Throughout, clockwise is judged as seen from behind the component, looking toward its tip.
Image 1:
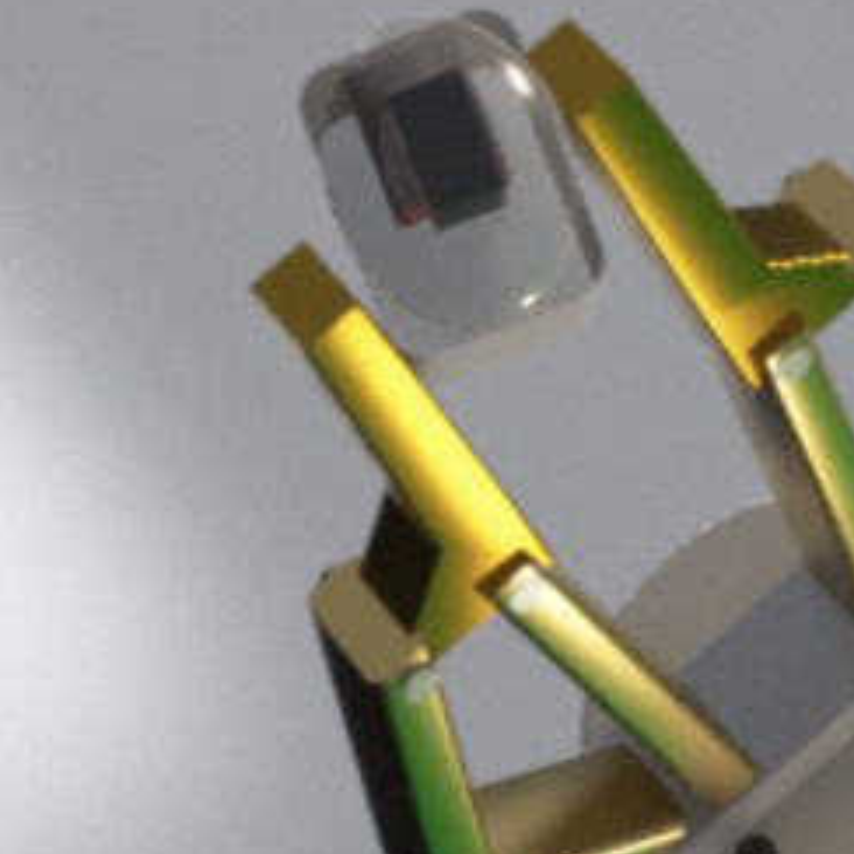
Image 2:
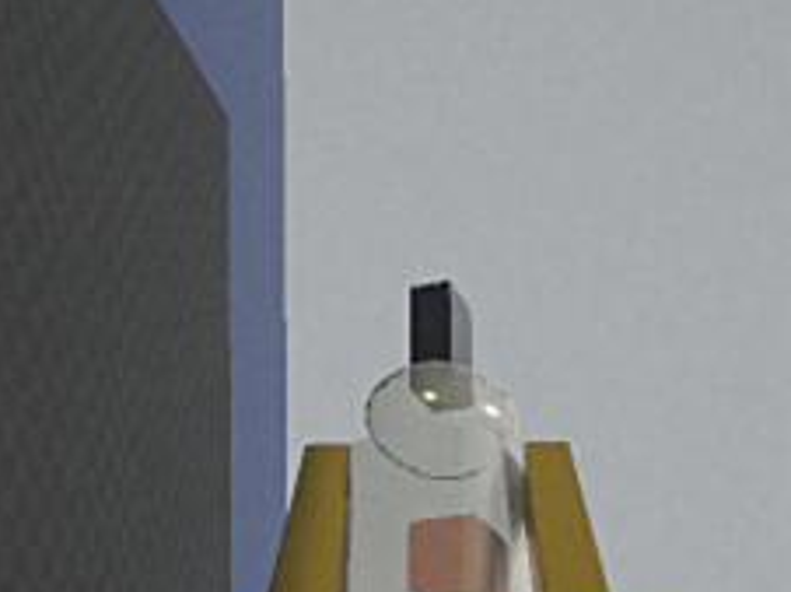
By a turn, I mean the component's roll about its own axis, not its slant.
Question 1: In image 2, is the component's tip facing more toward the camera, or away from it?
away

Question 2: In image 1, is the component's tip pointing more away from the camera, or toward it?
toward

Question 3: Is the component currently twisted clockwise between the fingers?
no

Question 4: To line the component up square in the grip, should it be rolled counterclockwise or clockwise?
clockwise
